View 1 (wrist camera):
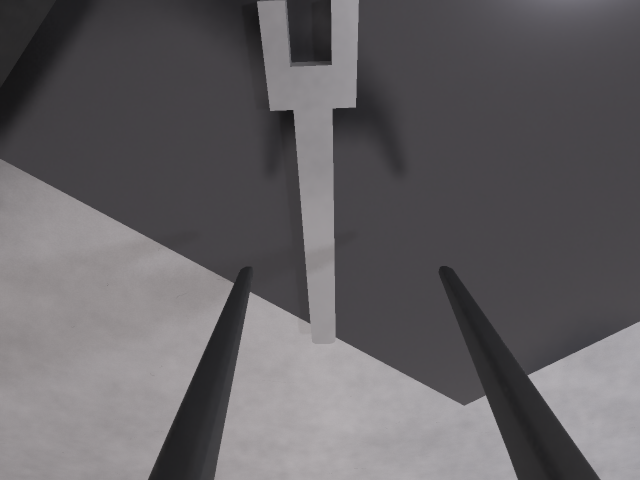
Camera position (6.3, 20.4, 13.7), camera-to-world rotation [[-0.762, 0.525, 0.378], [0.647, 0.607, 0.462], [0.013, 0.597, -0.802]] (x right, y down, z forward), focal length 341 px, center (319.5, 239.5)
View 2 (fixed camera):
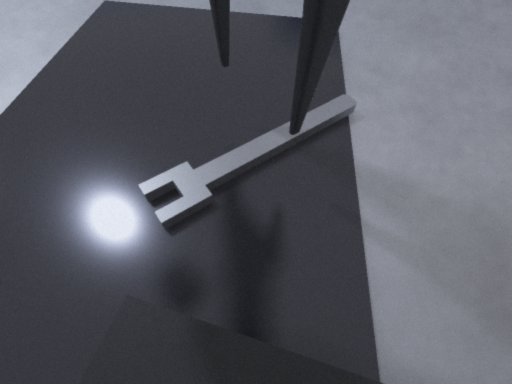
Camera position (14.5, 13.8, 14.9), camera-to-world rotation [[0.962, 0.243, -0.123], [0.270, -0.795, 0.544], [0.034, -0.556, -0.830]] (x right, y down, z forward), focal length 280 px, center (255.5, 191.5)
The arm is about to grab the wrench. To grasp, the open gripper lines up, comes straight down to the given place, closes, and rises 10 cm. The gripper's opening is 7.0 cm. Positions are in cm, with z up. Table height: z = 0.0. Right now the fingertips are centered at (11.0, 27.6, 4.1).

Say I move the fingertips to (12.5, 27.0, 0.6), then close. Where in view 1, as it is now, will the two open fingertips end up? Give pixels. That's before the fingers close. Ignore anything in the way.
(231, 226) and (381, 226)

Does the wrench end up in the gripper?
Yes
